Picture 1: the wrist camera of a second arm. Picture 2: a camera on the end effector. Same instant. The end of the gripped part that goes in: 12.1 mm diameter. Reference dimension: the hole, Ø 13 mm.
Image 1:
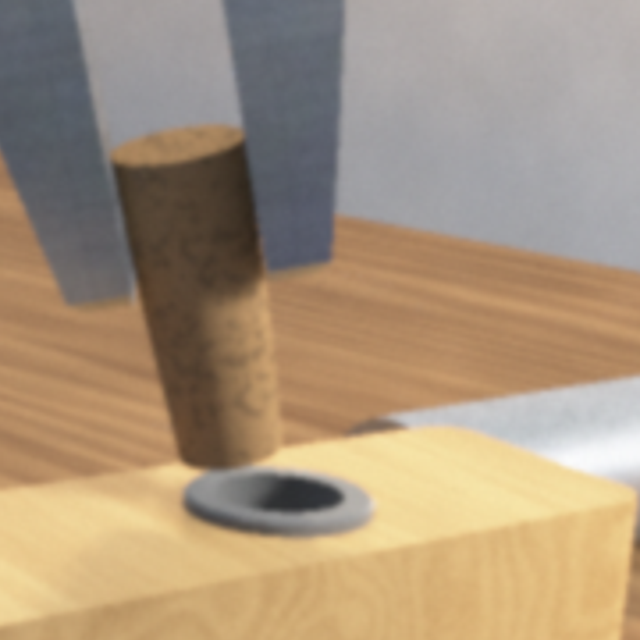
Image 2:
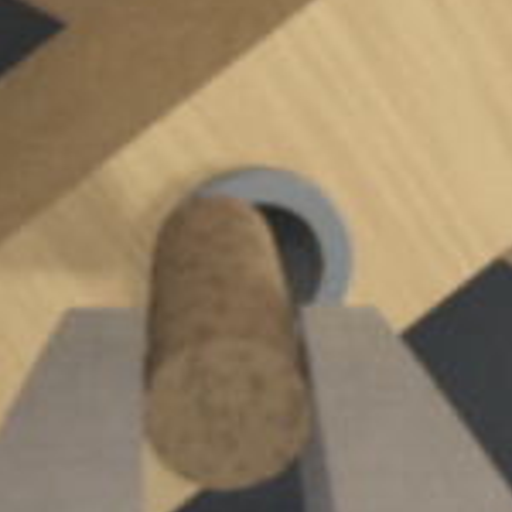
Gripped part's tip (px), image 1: [231, 449]
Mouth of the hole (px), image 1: [278, 492]
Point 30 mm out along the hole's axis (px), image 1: [300, 186]
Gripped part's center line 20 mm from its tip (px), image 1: [197, 257]
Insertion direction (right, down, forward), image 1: [-0.06, 0.95, 0.30]
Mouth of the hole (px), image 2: [255, 271]
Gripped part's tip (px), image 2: [213, 249]
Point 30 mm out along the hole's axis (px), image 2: [359, 385]
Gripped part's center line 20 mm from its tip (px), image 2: [221, 350]
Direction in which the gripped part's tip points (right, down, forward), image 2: [-0.03, -0.41, 0.91]
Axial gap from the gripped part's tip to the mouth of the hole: 3 mm
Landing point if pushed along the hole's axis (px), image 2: [204, 238]
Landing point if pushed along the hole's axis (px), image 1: [229, 480]
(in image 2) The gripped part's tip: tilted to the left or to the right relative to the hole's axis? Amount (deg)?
12.9° right
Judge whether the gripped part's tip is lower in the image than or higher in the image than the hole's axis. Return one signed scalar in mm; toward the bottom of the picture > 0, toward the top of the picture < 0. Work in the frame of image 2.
-3
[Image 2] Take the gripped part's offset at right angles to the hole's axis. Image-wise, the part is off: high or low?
High
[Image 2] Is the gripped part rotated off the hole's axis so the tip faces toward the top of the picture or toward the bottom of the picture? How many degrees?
6.6° up
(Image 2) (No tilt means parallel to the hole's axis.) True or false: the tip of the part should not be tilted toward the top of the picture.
True
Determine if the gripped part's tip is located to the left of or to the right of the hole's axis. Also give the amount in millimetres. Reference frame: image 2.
5 mm left
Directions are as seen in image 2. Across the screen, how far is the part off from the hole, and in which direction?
5 mm to the left
